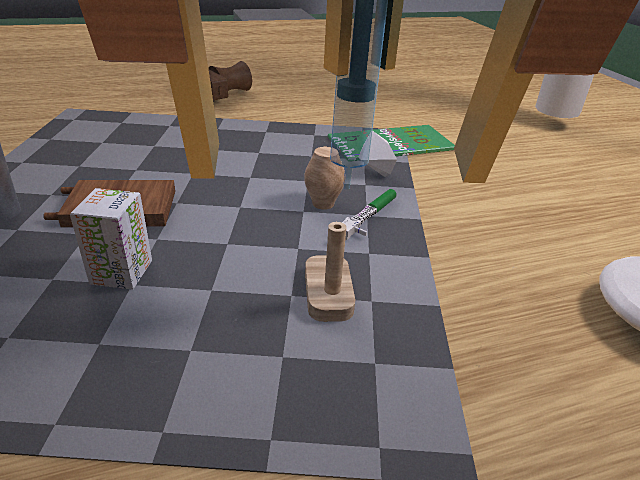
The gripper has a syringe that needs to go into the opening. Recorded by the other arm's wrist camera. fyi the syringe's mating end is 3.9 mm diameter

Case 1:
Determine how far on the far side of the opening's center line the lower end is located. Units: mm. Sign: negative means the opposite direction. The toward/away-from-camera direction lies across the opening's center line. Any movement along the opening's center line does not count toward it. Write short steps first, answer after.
Lower end at (346, 188), opening at (337, 226)
Gap along the axis ≈ 20.8 mm
Pushed straight in, it lands at (343, 224)
Its miss has a component of 3.1 px away from the camera
Scale that way ≈ 1.08 px/mm
Offset = 3.1 / 1.08 = 2.9 mm
=> +2.9
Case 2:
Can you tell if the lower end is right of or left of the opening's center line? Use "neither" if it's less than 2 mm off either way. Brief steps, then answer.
Lower end at (346, 188), opening at (337, 226)
Gap along the axis ≈ 20.8 mm
Pushed straight in, it lands at (343, 224)
Its miss has a component of 5.6 px right
Scale that way ≈ 1.97 px/mm
Offset = 5.6 / 1.97 = 2.8 mm
=> right
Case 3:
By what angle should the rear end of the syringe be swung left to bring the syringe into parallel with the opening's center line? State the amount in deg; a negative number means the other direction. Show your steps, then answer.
Lower end at (346, 188)
50 mm back along its center line: (356, 84)
If it were straight, that would be at (355, 85)
The difference has a component of 1.0 px right
At about 2.33 px/mm, that's 1.0 / 2.33 = 0.4 mm
Its rear end leans asin(0.4 / 50) = 0° that way
=> 0
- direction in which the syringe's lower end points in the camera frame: [-0.06, 0.84, 0.54]
